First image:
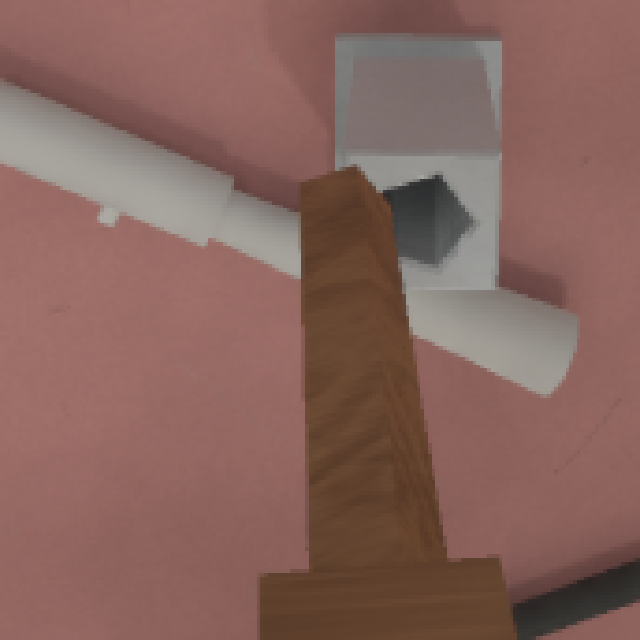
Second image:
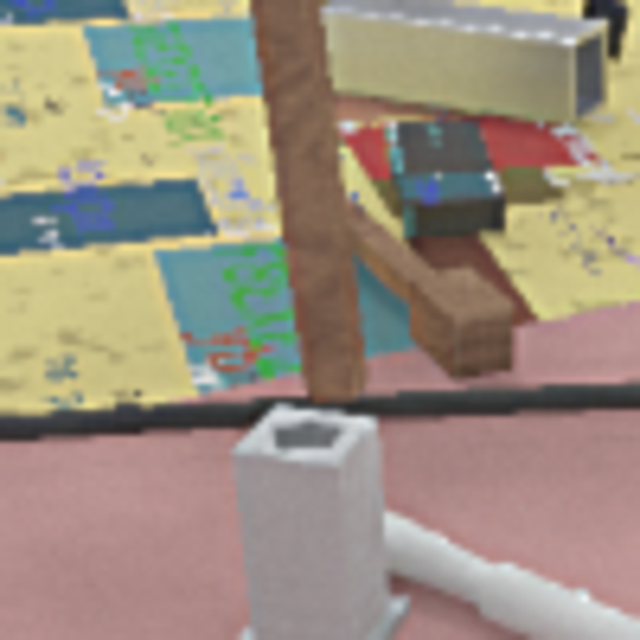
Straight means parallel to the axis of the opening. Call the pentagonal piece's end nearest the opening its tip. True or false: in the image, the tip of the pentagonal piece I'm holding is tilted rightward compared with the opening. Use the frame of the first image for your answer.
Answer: False
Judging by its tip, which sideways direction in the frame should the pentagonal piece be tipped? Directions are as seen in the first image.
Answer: Right
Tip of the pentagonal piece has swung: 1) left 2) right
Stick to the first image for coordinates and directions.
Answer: 1
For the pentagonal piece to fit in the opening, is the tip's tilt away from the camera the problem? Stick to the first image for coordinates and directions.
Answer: No
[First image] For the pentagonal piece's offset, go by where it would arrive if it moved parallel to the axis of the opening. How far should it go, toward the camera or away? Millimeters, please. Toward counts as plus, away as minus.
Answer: -5.5 mm
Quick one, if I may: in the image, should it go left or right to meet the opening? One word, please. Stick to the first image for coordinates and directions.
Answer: right
